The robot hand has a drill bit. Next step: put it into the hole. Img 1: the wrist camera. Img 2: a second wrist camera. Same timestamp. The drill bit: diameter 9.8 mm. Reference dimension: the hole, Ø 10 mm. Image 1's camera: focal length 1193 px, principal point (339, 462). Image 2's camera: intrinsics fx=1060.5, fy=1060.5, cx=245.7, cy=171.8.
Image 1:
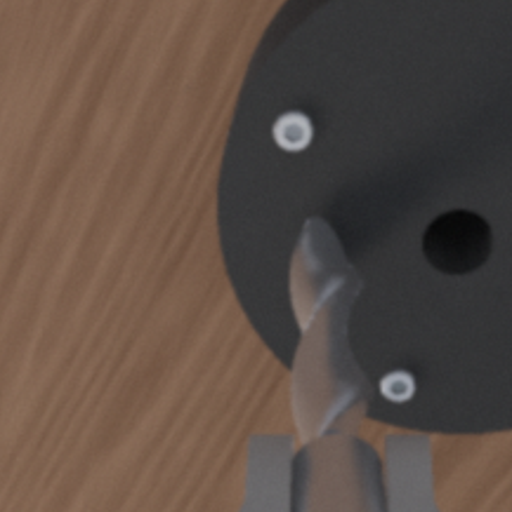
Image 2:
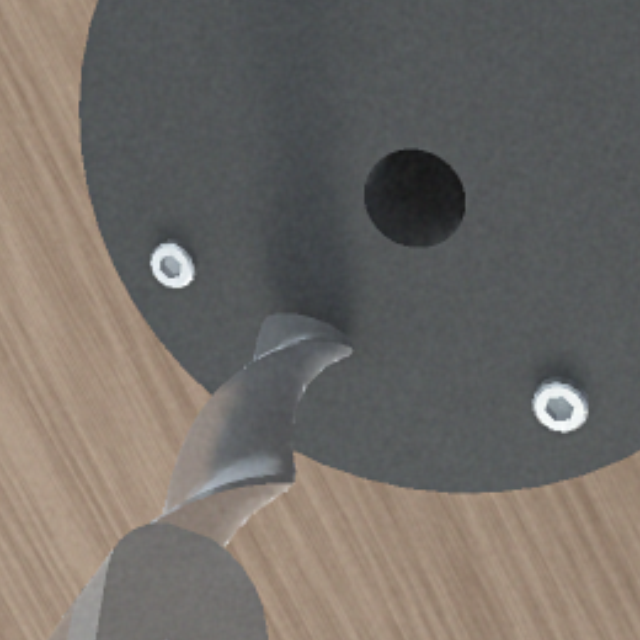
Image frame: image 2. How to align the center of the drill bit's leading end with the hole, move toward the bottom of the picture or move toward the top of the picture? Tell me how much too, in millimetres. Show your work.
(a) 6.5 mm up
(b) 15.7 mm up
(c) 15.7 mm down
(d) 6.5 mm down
Leading end at (307, 336), hole at (413, 199)
Gap along the axis ≈ 1.8 mm
Pushed straight in, it lands at (313, 329)
Its miss has a component of 144.4 px toward the bottom of the picture
Scale that way ≈ 9.22 px/mm
Offset = 144.4 / 9.22 = 15.7 mm
Answer: b
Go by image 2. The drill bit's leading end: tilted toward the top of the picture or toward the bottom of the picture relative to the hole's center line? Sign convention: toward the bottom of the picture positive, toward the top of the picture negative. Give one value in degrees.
0
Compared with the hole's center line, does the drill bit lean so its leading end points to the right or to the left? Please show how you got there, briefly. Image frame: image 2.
Leading end at (307, 336)
30 mm back along its center line: (216, 501)
If it were straight, that would be at (181, 494)
The difference has a component of 34.9 px to the right
At about 12.05 px/mm, that's 34.9 / 12.05 = 2.9 mm
Its back end leans asin(2.9 / 30) = 6° that way, so its leading end points to the left
Answer: left
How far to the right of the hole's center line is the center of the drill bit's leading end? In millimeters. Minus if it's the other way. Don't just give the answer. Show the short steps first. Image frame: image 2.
Leading end at (307, 336), hole at (413, 199)
Gap along the axis ≈ 1.8 mm
Pushed straight in, it lands at (313, 329)
Its miss has a component of 96.5 px to the left
Scale that way ≈ 9.69 px/mm
Offset = 96.5 / 9.69 = 10.0 mm
Answer: -10.0
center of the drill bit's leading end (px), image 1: (324, 246)
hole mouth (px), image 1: (457, 242)
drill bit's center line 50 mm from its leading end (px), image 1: (337, 480)
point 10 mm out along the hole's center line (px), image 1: (462, 274)
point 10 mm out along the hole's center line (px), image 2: (386, 232)
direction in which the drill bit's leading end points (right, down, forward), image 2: [0.29, -0.28, 0.91]
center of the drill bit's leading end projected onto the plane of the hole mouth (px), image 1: (325, 240)
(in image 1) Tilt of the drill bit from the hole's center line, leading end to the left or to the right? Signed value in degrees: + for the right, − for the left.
-3
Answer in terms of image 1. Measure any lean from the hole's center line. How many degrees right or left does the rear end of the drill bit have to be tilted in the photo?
3° left.
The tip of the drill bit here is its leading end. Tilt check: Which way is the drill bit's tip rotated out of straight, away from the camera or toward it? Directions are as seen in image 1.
The tip is rotated 5° toward the camera.
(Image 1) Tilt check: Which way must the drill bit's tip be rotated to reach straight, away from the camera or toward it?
The tip must be rotated 5° away from the camera.
